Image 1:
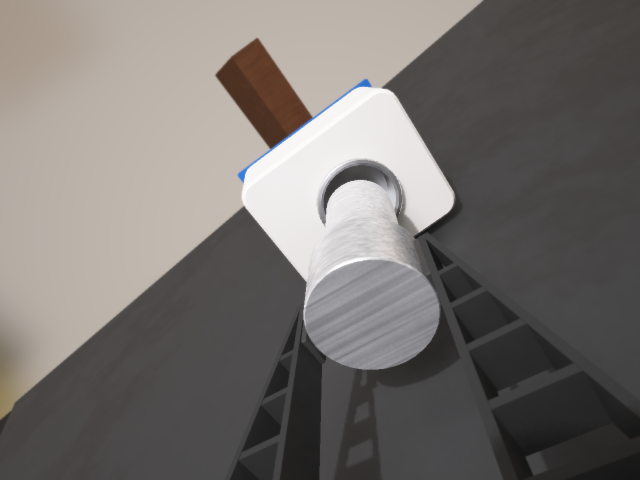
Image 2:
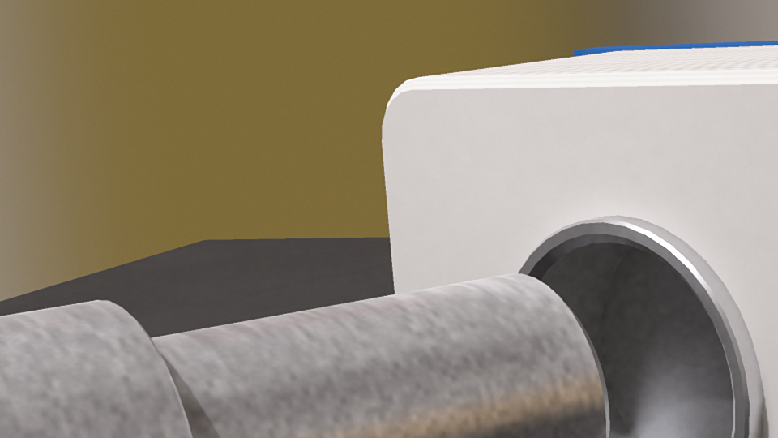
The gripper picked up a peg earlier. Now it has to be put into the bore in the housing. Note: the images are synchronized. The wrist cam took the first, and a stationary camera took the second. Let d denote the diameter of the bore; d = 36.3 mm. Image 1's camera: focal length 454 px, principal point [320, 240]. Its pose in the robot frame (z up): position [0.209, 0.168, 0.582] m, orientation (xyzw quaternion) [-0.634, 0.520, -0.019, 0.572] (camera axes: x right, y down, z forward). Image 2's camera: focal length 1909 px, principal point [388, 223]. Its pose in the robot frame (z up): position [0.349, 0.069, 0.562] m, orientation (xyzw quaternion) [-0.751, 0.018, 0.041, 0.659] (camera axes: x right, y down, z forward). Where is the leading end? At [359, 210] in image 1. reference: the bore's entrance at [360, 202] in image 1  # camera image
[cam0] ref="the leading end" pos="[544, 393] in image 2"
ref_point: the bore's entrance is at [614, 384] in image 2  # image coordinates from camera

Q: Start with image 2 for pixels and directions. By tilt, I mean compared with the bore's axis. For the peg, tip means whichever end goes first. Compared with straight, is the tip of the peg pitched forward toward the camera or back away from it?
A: The tip is pitched forward toward the camera.

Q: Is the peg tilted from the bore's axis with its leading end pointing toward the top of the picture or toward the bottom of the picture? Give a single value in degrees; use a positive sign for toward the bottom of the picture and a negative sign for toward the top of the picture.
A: 3.3

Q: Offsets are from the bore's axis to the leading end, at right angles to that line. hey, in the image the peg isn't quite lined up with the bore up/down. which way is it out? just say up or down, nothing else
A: up

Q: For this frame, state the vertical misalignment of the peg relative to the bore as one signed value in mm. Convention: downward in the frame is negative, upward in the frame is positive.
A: +1 mm

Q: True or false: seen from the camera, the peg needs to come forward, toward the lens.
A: True

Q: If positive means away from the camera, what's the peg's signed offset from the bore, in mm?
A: +2 mm
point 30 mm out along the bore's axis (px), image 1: [374, 220]
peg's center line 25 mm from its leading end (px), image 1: [362, 233]
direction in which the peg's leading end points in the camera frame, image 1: [0.03, -0.44, 0.90]
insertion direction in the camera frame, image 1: [-0.12, -0.34, 0.93]
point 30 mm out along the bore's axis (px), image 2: [440, 436]
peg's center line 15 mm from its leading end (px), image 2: [442, 415]
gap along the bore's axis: 10 mm
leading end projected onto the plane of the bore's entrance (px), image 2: [598, 377]
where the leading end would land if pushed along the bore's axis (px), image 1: [355, 204]

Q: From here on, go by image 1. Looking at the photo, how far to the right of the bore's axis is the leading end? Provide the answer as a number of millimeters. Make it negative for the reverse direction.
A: -2
